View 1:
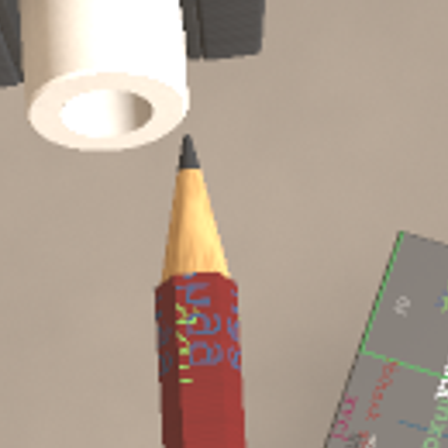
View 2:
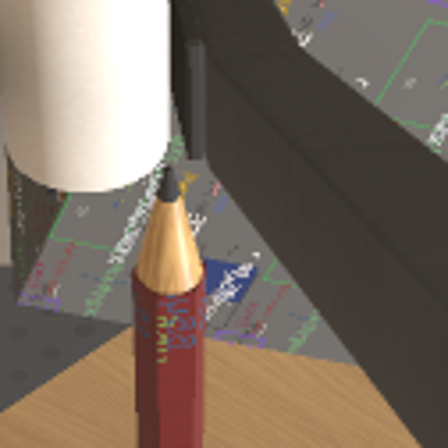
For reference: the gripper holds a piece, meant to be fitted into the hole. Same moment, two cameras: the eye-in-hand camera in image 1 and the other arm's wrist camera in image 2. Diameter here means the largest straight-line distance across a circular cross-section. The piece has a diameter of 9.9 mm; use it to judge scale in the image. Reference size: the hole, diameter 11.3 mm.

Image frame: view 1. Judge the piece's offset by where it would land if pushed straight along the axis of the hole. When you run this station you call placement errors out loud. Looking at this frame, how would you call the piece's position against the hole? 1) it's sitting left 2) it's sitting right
2
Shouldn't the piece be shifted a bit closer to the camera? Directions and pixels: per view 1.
No
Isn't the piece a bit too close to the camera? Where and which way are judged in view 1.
Yes
